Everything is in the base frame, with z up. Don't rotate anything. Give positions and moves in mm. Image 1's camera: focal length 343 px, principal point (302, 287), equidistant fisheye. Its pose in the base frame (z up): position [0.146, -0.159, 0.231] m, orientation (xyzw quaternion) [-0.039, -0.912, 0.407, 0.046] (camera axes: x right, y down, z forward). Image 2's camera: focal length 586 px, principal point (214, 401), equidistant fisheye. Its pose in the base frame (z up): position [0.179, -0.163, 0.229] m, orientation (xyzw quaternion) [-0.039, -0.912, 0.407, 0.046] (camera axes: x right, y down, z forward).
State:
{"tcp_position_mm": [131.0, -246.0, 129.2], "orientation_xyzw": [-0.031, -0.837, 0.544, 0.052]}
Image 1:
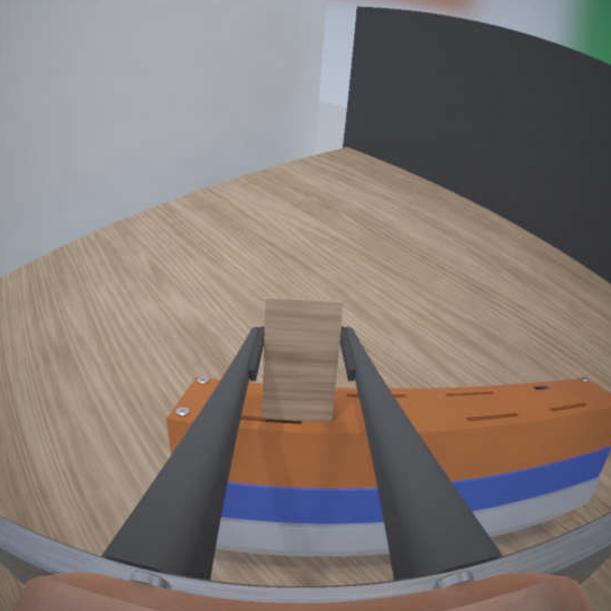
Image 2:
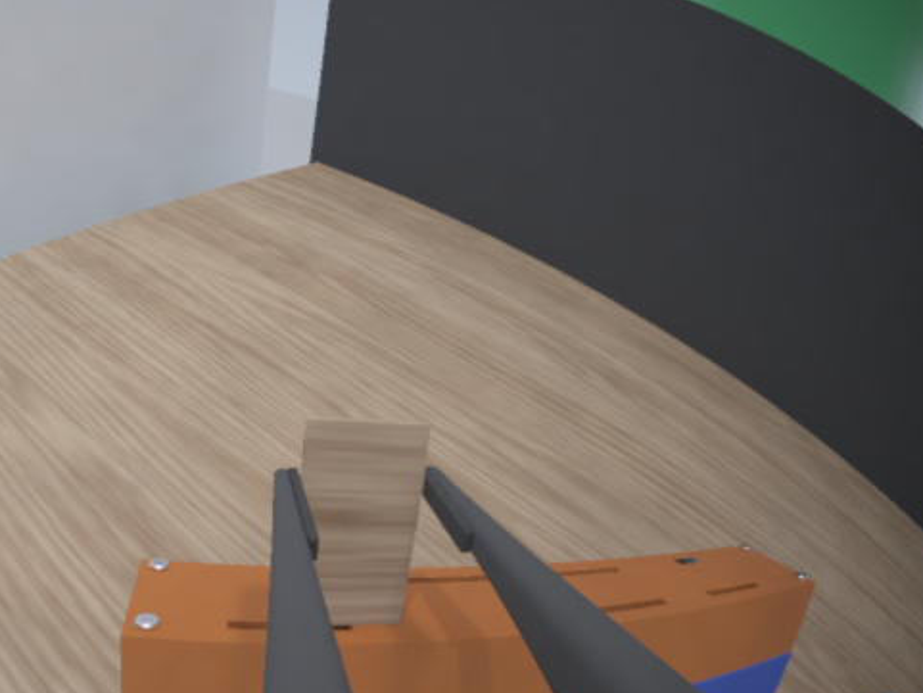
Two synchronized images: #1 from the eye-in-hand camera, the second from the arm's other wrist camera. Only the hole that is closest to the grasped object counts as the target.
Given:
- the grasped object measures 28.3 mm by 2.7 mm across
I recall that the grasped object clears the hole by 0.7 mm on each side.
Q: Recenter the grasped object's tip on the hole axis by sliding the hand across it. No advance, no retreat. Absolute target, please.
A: [144.0, -247.0, 129.7]
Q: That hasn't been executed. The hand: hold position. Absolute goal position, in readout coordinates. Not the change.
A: [131.0, -246.0, 129.2]
